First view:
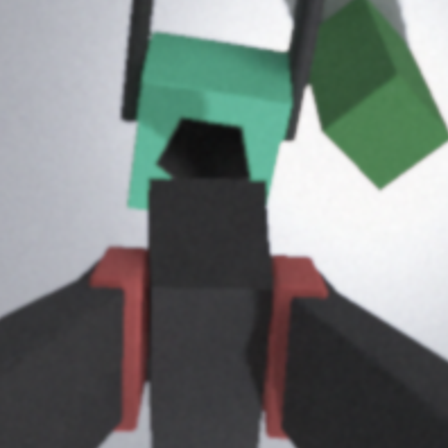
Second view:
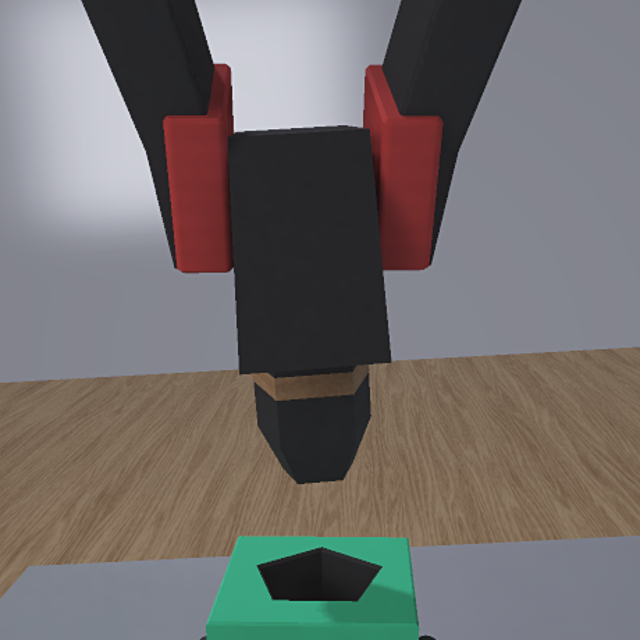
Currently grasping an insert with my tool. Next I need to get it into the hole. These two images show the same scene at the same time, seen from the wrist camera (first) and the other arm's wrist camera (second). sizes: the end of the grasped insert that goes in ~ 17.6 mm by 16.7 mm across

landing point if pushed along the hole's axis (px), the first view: [203, 172]
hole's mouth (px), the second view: [318, 574]
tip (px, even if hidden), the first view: [199, 215]

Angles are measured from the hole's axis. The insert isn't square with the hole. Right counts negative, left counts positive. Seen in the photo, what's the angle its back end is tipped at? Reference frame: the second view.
3°
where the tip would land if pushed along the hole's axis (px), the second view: [319, 564]

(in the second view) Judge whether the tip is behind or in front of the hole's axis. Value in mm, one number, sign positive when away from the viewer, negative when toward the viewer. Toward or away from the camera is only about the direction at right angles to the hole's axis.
3.6

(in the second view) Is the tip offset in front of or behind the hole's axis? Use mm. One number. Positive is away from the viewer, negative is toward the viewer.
3.6
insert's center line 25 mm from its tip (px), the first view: [203, 288]
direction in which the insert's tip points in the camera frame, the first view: [-0.04, -0.60, 0.80]
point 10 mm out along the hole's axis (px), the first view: [203, 183]
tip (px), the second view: [318, 469]
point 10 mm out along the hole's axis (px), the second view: [317, 513]

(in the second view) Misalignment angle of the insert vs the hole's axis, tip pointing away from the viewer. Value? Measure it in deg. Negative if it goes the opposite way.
5

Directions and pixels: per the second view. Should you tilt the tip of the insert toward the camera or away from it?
toward

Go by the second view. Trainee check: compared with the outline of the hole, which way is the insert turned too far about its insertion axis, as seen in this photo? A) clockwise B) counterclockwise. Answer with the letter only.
B
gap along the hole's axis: 15.7 mm
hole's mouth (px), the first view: [205, 157]

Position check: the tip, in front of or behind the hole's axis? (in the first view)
behind

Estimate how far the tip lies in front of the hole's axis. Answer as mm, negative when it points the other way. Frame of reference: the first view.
-3.6
